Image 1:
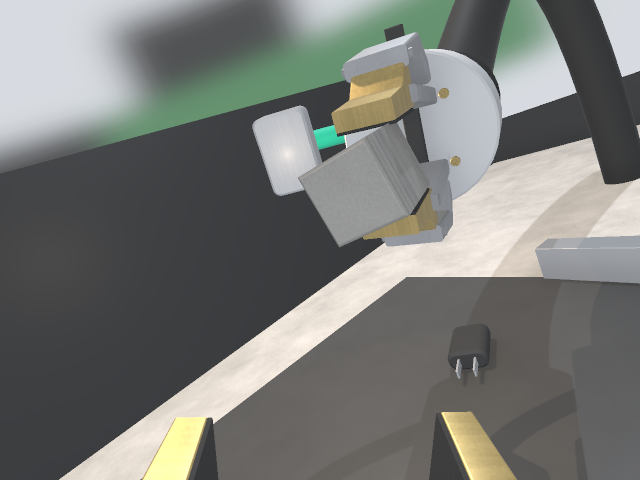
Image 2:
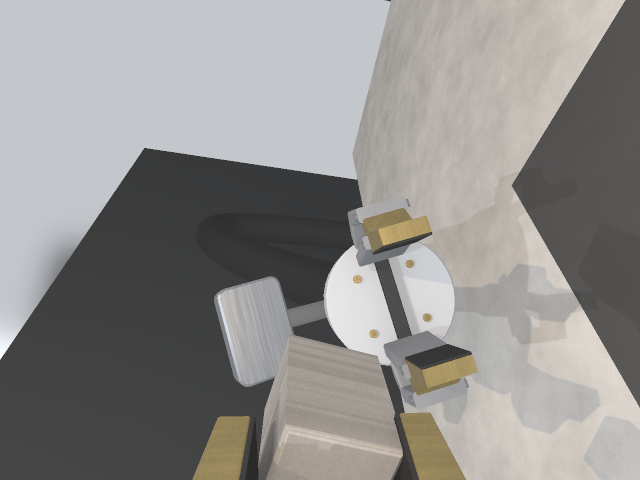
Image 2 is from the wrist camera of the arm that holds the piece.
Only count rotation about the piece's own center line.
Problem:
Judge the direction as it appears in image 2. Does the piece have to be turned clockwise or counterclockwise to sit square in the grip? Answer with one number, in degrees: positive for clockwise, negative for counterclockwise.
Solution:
-17
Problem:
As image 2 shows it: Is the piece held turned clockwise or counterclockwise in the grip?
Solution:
clockwise
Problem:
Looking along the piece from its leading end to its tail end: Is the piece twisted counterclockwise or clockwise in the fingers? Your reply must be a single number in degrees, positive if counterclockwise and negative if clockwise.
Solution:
+17
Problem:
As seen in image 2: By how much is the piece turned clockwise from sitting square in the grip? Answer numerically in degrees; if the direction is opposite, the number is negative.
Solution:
+17
